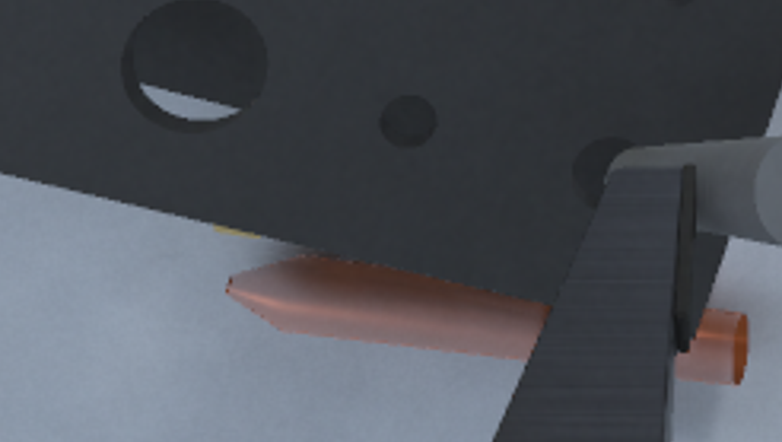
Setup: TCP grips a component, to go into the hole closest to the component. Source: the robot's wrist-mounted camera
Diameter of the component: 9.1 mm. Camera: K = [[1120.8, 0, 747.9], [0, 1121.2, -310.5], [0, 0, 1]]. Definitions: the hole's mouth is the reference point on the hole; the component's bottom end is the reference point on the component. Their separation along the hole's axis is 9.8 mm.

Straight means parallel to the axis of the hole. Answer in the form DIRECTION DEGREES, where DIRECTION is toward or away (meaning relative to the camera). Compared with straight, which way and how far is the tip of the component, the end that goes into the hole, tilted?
away 25

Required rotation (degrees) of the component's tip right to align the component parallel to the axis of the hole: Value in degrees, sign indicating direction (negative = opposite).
10

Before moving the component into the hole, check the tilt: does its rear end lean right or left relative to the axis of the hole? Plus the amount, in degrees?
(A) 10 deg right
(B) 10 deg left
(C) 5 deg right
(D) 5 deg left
A

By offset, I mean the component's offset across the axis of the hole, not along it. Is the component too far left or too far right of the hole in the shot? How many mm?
Right, 3.9 mm

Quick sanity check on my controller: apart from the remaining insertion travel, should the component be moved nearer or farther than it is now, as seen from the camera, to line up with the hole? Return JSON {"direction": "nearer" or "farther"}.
{"direction": "farther"}

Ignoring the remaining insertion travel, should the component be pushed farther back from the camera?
Yes.
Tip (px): (637, 182)
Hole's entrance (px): (609, 174)
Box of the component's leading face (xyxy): [605, 148, 667, 216]
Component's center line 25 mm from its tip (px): (676, 184)
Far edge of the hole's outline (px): (612, 211)
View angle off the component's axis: 11 deg
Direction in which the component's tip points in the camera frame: [-0.28, 0.38, 0.88]
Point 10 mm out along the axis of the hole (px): (611, 208)
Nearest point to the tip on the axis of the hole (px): (611, 207)
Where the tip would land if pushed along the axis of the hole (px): (633, 149)
